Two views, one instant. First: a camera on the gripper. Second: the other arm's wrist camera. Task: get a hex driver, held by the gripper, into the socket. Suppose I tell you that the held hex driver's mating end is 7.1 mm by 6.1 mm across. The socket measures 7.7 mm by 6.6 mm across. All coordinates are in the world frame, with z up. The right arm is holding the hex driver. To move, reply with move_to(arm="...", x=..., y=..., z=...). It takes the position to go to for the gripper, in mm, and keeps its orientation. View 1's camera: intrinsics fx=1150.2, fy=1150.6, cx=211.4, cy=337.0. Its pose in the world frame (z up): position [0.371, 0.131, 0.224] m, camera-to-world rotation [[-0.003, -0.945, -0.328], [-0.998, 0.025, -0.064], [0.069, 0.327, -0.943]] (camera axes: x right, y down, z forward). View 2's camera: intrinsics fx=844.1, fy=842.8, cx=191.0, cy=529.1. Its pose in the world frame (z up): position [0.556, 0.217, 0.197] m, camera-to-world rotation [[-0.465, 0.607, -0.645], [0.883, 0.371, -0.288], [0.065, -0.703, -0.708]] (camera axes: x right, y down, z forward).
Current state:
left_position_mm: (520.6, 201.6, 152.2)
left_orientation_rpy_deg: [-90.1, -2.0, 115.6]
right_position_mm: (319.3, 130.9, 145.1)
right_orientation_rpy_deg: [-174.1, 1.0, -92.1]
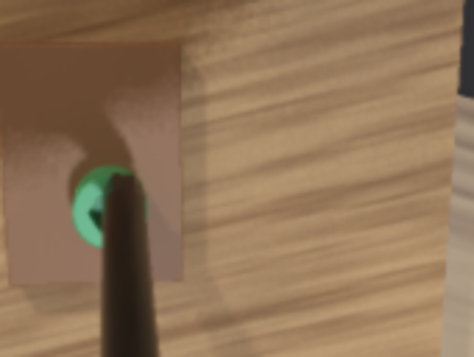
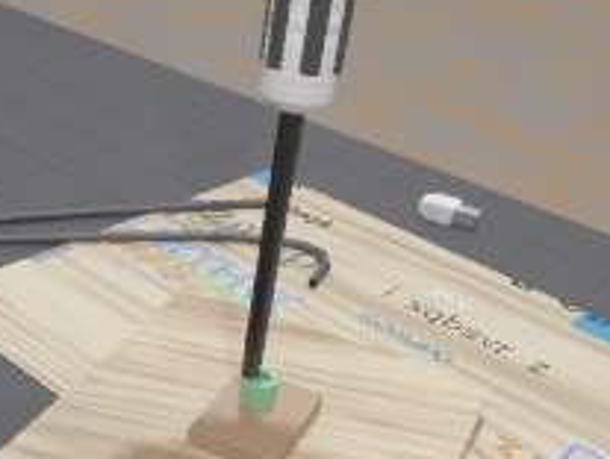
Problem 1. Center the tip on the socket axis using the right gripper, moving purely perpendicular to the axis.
move_to(arm="right", x=314.9, y=133.2, z=145.1)
